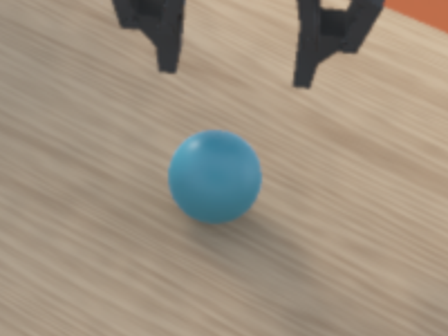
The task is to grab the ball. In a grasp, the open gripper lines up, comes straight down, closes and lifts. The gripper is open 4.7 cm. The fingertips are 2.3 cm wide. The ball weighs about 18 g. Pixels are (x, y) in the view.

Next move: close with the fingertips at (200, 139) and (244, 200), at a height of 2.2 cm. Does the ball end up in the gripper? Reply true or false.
true
